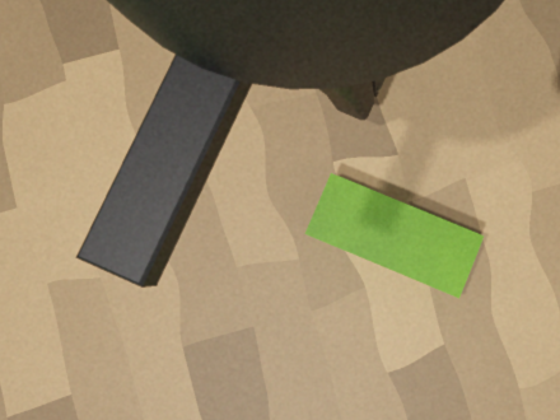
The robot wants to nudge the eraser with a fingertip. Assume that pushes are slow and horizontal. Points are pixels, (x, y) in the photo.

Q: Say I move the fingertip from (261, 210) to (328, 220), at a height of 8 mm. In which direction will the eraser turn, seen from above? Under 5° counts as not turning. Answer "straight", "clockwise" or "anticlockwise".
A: straight
